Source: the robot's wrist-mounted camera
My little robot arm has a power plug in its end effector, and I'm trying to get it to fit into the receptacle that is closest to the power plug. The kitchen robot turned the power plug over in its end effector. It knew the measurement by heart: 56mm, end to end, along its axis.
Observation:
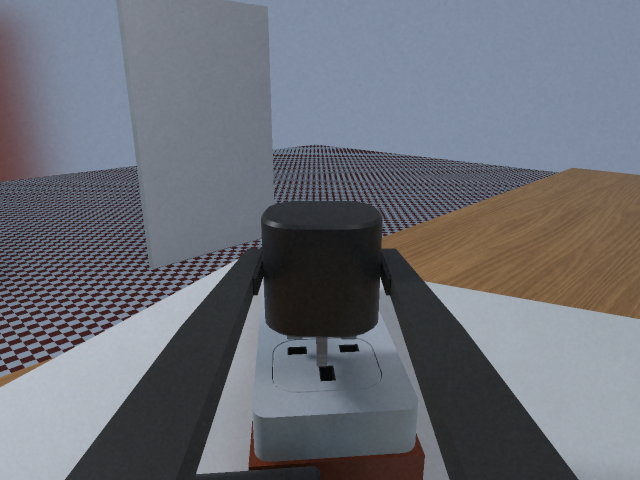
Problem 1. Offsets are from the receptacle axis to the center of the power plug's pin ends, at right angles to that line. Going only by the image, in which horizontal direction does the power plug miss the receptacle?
Leftward
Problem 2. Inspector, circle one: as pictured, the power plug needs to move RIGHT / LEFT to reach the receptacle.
Right
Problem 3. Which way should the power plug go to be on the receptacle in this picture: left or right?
right
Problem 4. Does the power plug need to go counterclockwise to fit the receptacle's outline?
Yes
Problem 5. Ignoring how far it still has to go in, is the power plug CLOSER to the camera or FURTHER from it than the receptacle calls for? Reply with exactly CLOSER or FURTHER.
CLOSER
